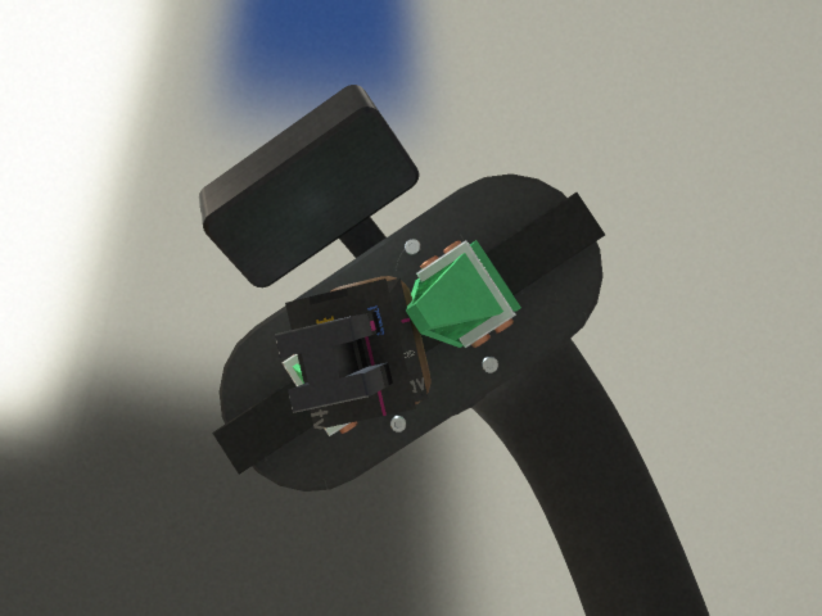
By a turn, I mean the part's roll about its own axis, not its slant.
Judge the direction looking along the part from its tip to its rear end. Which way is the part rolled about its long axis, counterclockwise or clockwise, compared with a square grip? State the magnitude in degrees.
20.3° clockwise
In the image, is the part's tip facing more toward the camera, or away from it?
toward
